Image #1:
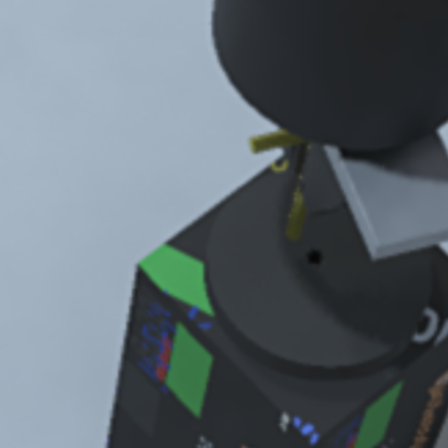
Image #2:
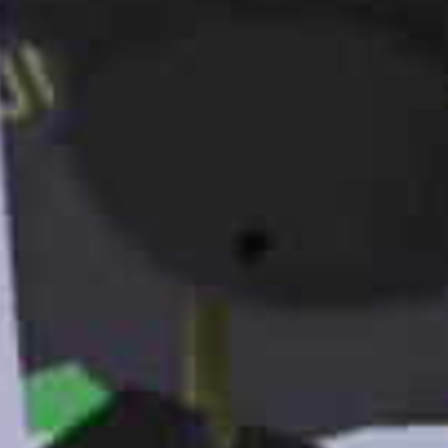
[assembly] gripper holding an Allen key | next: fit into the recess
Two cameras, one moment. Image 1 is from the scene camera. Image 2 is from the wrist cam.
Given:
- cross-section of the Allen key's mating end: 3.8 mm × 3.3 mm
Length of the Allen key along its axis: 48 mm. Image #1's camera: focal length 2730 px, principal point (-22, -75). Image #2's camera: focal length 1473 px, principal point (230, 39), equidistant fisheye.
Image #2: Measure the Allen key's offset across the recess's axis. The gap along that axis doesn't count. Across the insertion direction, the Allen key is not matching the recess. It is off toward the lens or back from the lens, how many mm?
Back from the lens, 2.9 mm.
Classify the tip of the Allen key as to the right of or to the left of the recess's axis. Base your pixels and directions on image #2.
left
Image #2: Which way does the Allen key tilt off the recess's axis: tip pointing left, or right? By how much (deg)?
0.0 degrees
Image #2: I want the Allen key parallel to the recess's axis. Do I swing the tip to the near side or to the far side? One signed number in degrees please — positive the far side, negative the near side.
0.0
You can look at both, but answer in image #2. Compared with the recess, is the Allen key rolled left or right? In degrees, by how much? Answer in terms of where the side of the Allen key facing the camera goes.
Unclear from this view: probably between 10.0 degrees right and 44.0 degrees right. A closer look or another angle would help.
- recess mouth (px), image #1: (315, 256)
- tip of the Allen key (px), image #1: (293, 234)
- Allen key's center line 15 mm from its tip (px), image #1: (301, 201)
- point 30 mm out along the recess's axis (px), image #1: (333, 190)
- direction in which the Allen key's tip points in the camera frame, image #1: [-0.04, 0.59, 0.81]
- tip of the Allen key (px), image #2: (205, 304)
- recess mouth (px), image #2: (255, 247)
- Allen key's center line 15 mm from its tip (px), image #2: (206, 386)
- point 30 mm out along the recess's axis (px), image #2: (268, 411)
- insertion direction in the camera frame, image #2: [-0.03, -0.37, 0.93]
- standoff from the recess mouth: 6.3 mm
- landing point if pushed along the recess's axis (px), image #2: (204, 273)
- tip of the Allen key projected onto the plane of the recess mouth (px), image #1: (289, 247)
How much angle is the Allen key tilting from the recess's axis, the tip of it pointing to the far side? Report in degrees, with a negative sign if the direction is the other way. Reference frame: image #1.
0.0
